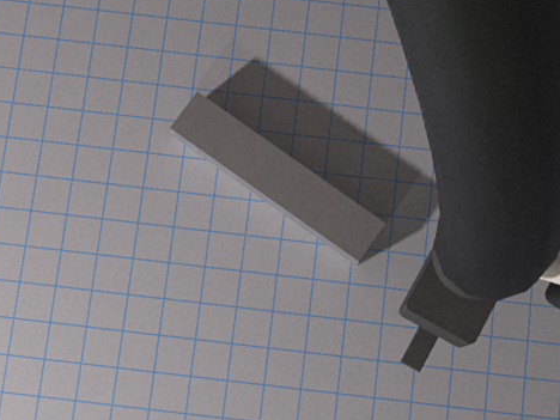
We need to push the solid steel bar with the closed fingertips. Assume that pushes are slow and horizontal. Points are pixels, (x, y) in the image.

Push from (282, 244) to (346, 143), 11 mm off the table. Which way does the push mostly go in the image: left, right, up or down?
up

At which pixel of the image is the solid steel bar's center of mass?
(277, 178)

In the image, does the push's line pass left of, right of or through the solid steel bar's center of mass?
Right of it

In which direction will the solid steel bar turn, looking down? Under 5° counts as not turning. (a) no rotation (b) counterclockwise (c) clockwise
b
